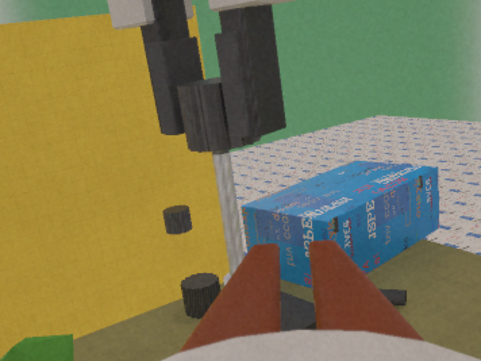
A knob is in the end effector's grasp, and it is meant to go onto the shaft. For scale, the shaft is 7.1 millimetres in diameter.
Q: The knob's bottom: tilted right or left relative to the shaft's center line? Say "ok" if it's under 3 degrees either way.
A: ok

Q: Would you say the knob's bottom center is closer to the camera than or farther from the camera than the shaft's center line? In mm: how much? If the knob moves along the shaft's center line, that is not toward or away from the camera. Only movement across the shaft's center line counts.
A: Unclear from this view: probably between 8.0 mm closer and 4.0 mm farther. I'd look again from closer, or from another side.

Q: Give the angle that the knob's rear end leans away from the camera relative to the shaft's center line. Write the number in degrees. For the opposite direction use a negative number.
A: -1

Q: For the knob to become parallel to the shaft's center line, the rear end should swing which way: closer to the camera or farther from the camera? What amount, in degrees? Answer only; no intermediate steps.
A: 1 degree farther

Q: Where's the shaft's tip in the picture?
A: [220, 150]

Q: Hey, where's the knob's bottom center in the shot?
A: [224, 143]

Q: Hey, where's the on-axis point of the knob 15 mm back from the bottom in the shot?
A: [218, 103]

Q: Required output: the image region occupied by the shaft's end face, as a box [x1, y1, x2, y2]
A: [213, 149, 227, 152]

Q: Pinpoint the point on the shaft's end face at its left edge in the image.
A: [213, 151]

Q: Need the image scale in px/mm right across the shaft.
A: 2.6

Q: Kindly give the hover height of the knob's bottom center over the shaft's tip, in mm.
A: 2.7

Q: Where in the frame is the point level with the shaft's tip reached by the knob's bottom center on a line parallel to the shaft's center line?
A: [225, 150]
